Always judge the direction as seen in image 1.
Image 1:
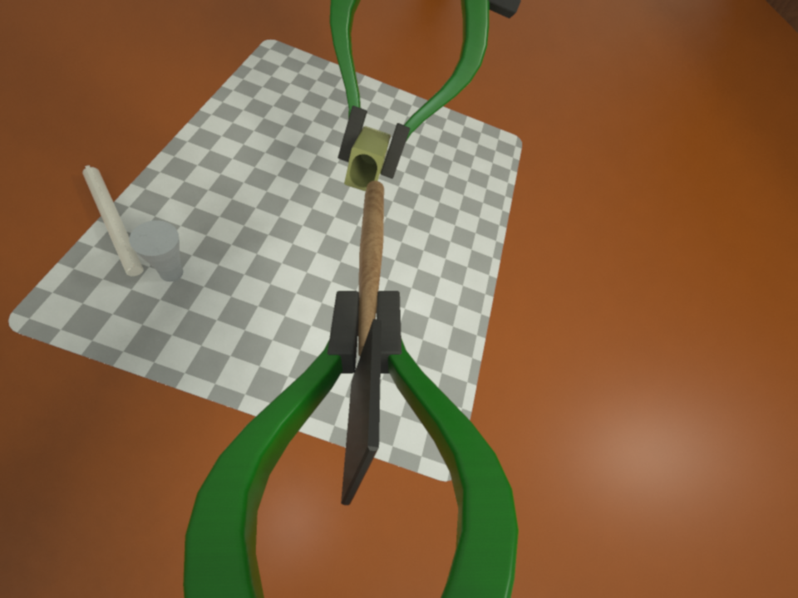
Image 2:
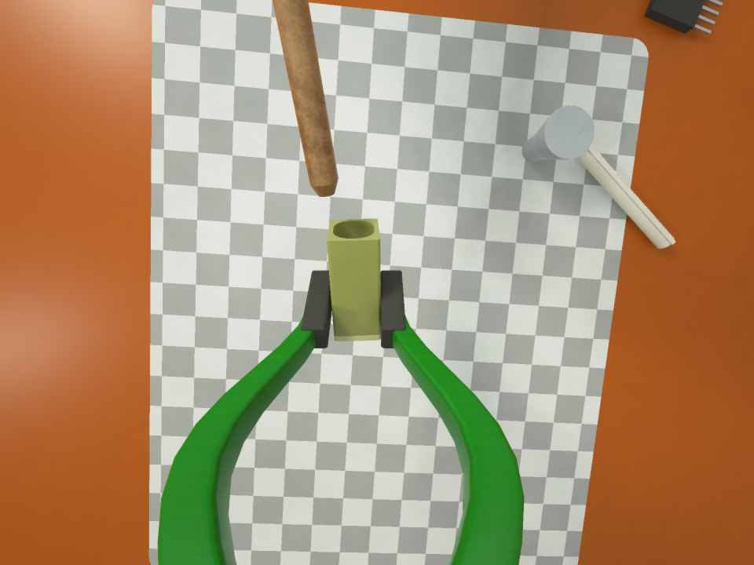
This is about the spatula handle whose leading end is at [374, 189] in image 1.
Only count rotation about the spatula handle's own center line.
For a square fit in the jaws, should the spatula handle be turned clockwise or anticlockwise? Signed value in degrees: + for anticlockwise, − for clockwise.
16
